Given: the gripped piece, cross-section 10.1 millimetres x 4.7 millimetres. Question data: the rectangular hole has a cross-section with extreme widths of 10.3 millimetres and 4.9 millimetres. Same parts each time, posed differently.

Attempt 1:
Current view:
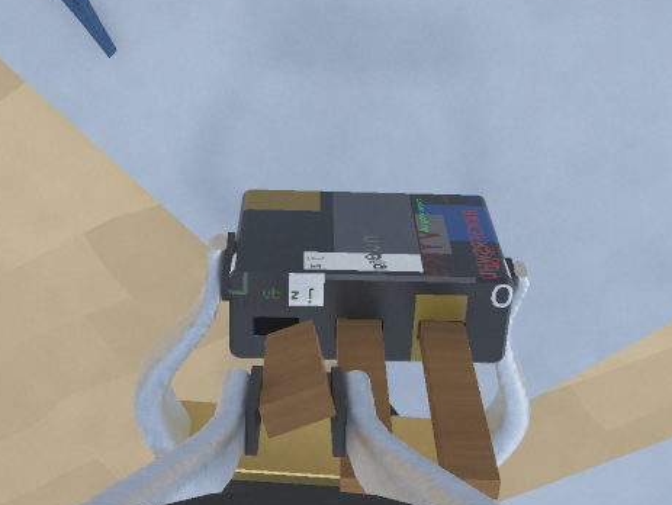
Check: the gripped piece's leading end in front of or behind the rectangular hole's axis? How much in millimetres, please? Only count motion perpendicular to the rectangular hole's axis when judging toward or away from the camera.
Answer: in front, 7.3 mm
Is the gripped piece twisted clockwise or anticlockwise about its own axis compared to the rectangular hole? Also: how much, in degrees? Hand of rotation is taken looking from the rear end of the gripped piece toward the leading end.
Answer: anticlockwise, 20°
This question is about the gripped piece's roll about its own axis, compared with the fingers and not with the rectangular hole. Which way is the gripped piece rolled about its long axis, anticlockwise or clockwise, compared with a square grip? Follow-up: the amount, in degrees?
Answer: anticlockwise, 20°
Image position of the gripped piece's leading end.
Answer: [292, 337]
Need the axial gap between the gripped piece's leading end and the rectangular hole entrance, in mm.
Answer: 14.3 mm

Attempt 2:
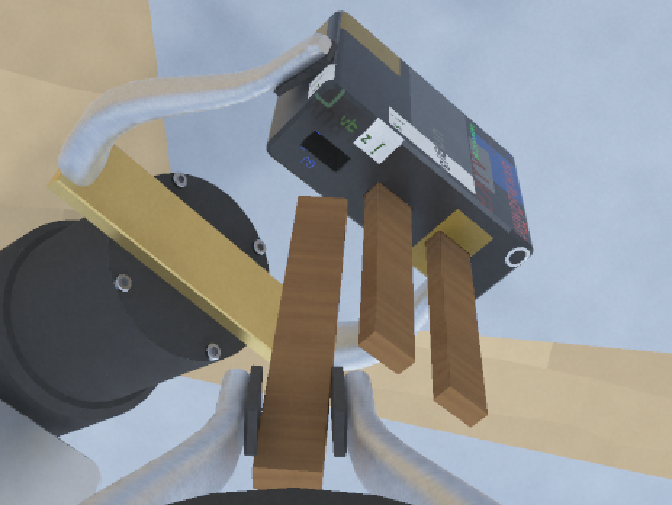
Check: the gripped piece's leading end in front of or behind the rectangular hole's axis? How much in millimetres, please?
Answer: behind, 1.5 mm
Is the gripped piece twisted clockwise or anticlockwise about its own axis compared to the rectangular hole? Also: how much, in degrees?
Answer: anticlockwise, 40°
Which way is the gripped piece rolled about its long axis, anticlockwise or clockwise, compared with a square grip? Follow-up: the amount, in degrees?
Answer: 0°
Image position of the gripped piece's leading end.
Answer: [322, 206]
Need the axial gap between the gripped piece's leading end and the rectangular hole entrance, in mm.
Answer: 19.5 mm

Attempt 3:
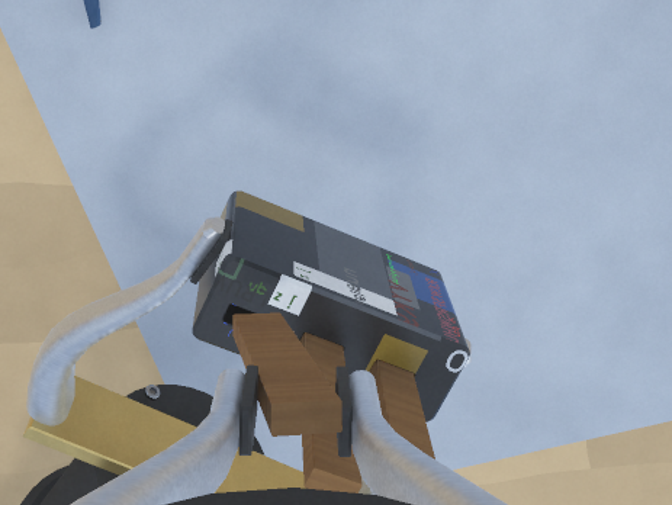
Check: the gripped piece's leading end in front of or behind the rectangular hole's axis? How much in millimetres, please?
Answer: in front, 10.0 mm
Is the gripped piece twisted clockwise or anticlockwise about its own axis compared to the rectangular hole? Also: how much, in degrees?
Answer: anticlockwise, 23°
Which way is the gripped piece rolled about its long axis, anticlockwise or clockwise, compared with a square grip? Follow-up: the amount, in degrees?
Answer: anticlockwise, 2°
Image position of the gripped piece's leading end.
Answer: [256, 324]
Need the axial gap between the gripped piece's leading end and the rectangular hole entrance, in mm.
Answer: 19.9 mm
